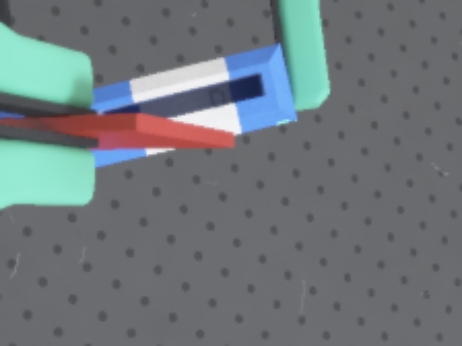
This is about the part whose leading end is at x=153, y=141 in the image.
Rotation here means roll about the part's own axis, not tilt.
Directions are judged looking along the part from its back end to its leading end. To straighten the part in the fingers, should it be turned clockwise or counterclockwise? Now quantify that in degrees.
Counterclockwise, 2 deg
